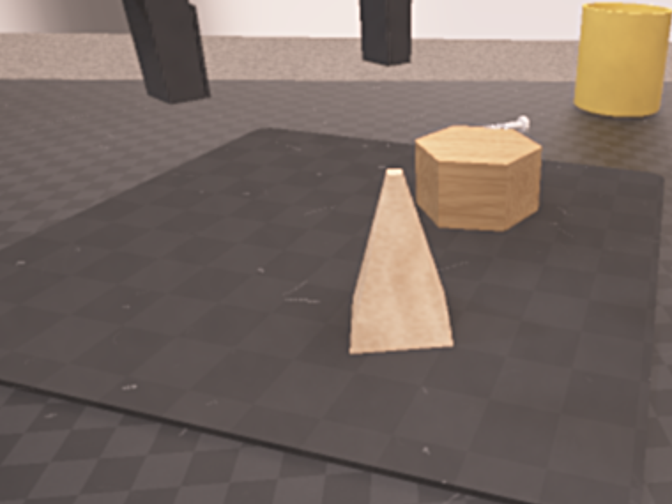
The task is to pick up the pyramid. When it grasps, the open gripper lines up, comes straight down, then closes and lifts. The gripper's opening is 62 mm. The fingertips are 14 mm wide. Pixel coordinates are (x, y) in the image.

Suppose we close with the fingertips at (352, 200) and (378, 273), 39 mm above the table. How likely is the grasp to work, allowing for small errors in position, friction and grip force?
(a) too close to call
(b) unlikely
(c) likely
c
